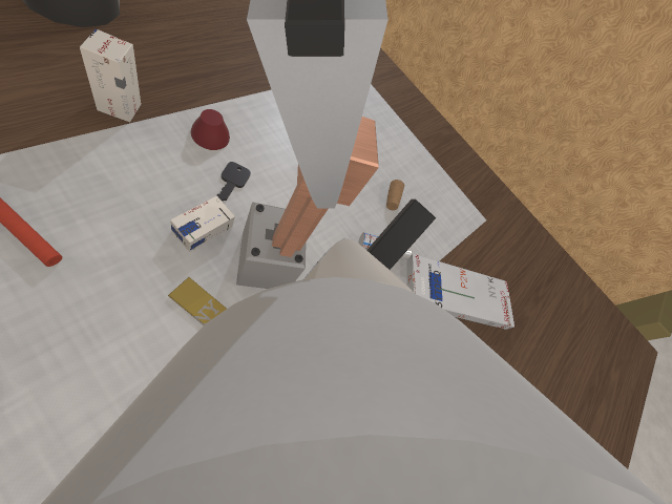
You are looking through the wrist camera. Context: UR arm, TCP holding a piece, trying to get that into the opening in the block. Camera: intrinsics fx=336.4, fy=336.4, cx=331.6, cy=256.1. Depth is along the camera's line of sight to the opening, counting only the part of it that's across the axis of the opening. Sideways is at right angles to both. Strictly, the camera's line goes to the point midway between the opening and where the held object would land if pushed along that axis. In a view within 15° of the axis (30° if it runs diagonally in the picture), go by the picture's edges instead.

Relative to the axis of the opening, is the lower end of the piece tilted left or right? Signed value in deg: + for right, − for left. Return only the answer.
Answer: 0

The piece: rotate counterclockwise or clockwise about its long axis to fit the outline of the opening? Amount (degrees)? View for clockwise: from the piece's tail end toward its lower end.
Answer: counterclockwise, 1°

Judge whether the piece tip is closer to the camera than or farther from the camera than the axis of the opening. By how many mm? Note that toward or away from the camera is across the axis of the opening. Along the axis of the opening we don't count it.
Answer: closer, 3 mm

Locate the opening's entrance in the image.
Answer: [279, 236]

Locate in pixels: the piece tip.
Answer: [286, 243]

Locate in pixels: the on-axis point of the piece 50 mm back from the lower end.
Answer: [309, 203]

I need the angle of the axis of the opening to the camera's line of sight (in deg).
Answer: 31°

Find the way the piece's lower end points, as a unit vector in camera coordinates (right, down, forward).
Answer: [-0.37, 0.41, 0.84]

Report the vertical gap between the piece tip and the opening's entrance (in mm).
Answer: 1 mm

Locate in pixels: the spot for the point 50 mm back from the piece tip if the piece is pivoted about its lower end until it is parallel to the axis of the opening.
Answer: [309, 203]

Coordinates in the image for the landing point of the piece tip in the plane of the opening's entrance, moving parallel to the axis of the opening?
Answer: [285, 244]

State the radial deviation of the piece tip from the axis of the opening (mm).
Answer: 7 mm
